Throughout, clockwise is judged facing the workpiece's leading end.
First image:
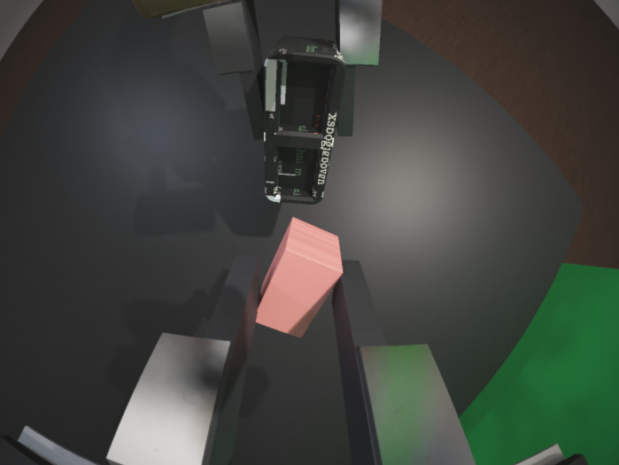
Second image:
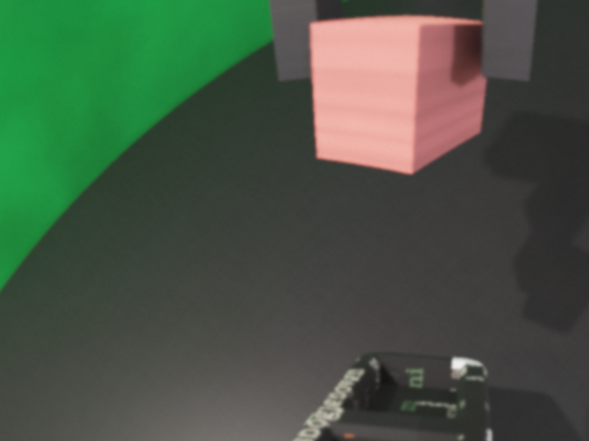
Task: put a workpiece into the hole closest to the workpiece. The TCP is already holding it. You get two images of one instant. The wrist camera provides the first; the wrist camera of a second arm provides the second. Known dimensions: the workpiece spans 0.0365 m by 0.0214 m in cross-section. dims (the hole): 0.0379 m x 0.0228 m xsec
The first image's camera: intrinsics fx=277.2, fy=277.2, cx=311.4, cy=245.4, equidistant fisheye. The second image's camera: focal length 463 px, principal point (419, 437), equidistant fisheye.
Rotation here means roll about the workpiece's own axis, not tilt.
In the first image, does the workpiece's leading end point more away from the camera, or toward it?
away

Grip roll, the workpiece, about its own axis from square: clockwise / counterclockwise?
counterclockwise
